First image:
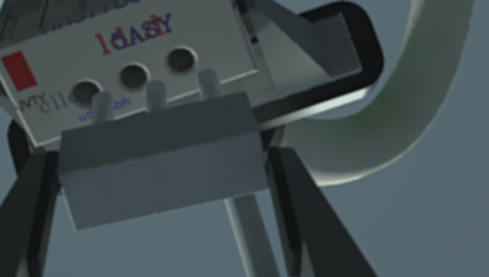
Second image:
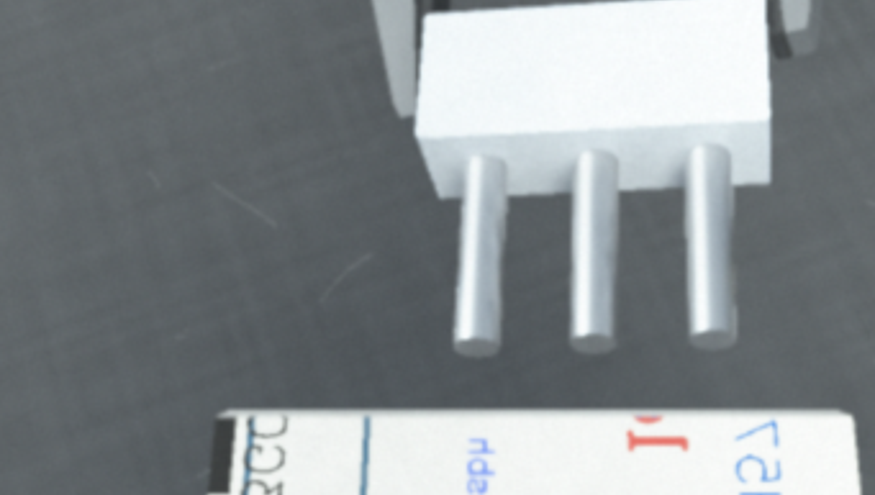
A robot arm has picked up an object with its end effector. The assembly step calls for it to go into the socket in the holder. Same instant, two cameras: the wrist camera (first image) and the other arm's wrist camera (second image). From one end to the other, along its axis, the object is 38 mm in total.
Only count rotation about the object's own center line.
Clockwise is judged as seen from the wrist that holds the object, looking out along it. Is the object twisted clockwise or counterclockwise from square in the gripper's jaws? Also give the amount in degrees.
Counterclockwise, 11°
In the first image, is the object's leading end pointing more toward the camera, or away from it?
Away
